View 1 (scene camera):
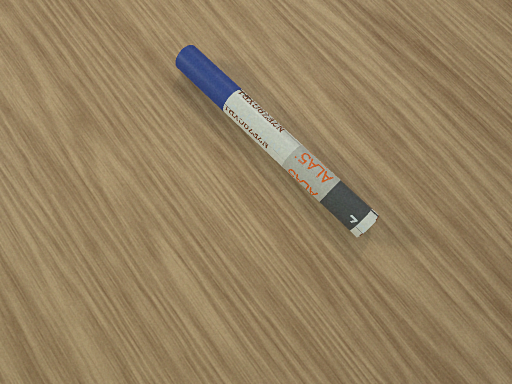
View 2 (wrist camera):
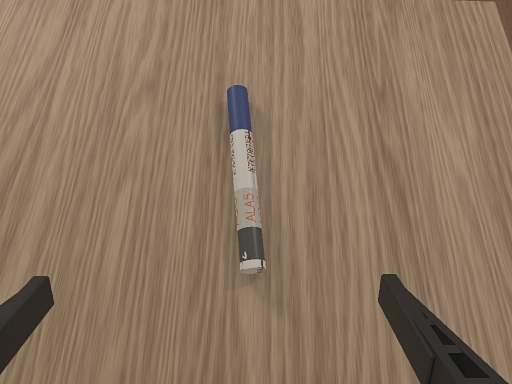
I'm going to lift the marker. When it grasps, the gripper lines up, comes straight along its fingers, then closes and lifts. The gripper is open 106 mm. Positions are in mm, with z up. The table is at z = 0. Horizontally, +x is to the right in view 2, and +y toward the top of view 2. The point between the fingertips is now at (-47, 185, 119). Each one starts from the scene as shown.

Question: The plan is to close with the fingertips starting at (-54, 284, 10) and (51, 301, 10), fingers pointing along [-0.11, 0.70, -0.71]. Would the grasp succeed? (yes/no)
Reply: yes

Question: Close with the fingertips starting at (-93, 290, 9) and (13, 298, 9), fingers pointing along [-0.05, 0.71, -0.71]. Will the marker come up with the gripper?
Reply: Yes

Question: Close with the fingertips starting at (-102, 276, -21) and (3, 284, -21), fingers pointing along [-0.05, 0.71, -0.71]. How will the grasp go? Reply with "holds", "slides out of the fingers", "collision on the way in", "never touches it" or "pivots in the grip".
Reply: collision on the way in

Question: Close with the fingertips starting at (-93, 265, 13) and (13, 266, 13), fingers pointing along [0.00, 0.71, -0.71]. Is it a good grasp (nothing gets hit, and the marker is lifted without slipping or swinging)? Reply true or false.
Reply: true

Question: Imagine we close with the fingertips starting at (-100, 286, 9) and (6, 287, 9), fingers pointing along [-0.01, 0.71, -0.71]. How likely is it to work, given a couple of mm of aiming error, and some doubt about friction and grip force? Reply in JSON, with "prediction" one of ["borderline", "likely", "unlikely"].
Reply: {"prediction": "likely"}

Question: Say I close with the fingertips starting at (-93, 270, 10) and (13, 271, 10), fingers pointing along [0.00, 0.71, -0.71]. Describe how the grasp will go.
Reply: It's held firmly, and lifts cleanly.
